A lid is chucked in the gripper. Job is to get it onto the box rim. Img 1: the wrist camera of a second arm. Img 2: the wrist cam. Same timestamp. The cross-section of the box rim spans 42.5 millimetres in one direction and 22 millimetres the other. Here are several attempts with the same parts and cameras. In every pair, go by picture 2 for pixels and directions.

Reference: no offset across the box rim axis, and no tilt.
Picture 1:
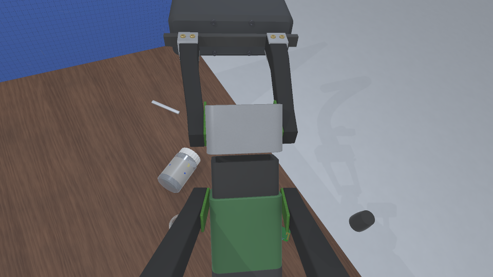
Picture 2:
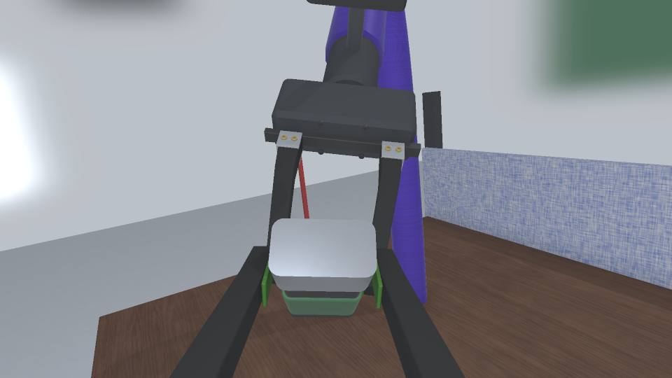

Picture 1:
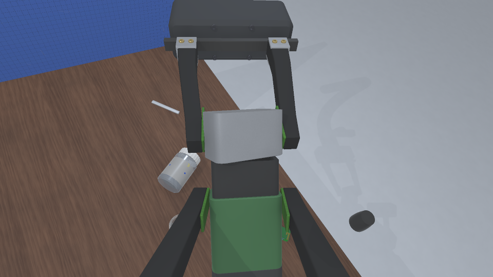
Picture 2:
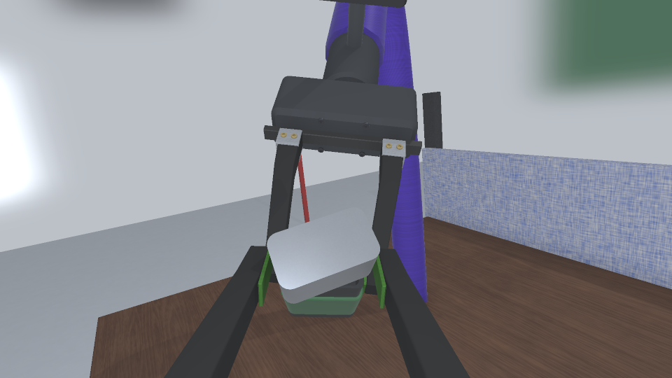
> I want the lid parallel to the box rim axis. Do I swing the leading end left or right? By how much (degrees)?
right, 1°
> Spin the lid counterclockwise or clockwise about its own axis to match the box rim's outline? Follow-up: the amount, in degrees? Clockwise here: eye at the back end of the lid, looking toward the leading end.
clockwise, 22°
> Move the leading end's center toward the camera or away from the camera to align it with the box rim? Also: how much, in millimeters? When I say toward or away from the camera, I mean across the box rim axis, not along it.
0 mm
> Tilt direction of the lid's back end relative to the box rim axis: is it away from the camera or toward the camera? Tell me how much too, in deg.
away, 1°
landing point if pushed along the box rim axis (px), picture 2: [322, 266]

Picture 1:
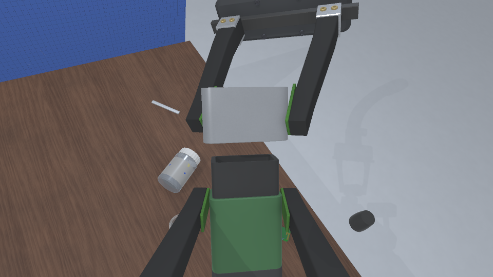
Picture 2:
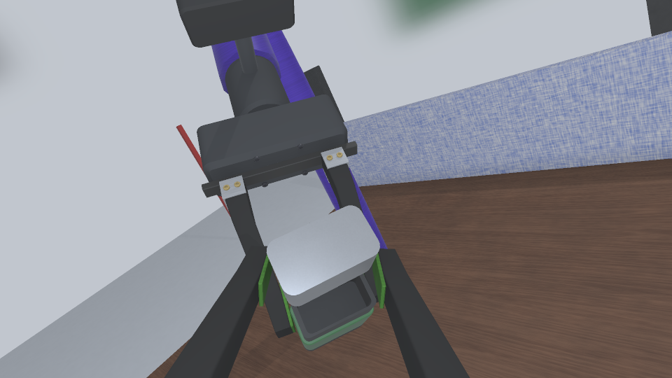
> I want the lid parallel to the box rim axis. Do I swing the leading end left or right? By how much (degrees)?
0°
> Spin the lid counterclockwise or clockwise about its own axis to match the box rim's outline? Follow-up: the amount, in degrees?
clockwise, 2°
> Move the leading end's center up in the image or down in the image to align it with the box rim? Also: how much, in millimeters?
down, 16 mm
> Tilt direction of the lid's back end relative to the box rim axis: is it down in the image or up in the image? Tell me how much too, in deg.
0°
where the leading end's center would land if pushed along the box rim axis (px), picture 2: [322, 272]

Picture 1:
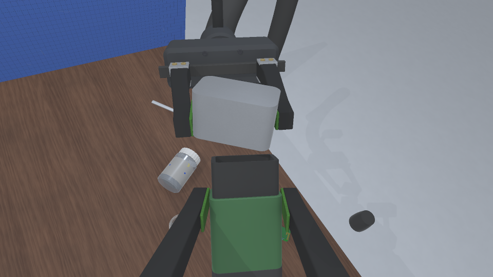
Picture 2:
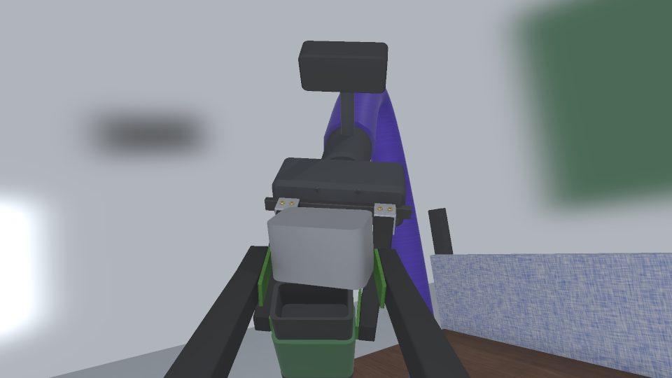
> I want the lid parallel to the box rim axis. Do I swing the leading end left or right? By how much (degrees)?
left, 1°
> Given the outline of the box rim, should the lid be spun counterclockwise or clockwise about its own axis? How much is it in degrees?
counterclockwise, 17°
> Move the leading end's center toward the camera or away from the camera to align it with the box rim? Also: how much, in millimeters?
toward, 5 mm
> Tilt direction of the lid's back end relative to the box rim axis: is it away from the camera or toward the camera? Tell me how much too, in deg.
away, 28°
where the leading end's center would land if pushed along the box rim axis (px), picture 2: [325, 291]

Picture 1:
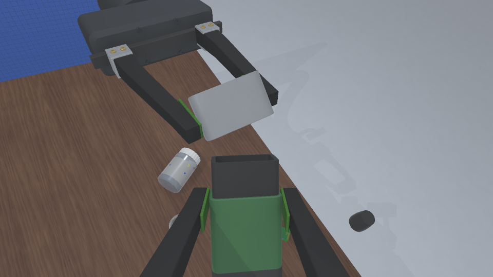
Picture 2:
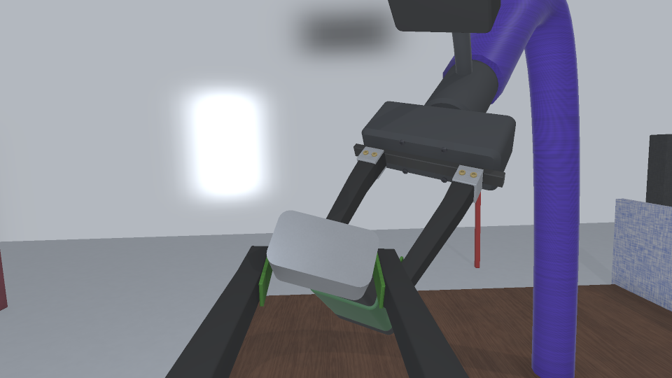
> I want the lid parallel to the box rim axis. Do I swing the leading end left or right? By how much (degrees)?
right, 19°
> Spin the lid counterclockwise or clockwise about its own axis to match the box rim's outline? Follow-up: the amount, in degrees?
clockwise, 7°
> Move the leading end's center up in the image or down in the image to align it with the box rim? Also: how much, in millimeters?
up, 8 mm
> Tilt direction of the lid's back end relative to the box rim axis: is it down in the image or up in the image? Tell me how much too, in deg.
down, 8°
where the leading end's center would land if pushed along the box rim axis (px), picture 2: [334, 279]
